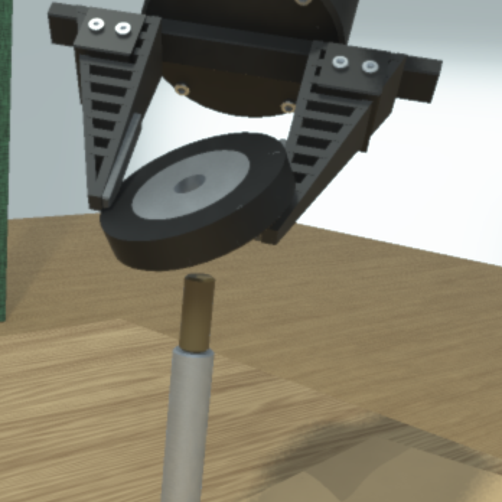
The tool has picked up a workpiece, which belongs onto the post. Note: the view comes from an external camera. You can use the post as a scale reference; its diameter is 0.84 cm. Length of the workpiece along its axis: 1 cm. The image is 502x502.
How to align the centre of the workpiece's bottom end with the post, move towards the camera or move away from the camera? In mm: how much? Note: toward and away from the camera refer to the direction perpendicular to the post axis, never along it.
Away, 1.2 mm
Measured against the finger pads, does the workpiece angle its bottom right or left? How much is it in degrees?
Right, 25°
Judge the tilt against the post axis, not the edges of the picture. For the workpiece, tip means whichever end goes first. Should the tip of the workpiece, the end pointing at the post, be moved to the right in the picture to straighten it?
No
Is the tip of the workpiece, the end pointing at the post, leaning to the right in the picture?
Yes
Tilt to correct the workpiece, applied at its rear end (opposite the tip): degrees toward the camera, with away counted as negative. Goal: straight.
-21°
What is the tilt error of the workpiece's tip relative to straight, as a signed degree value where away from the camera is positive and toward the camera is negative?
+21°
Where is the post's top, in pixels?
(200, 275)
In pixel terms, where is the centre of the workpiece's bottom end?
(202, 215)
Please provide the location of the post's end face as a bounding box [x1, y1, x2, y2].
[187, 273, 213, 278]
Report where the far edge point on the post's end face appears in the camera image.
(200, 273)
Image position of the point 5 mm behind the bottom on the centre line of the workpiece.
(196, 199)
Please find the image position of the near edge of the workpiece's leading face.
(212, 261)
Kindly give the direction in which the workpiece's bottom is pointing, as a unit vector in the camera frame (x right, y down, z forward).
[0.39, 0.74, 0.54]
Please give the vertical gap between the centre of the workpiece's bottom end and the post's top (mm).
16.5 mm
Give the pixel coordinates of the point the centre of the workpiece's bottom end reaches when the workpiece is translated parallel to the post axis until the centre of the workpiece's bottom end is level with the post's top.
(197, 276)
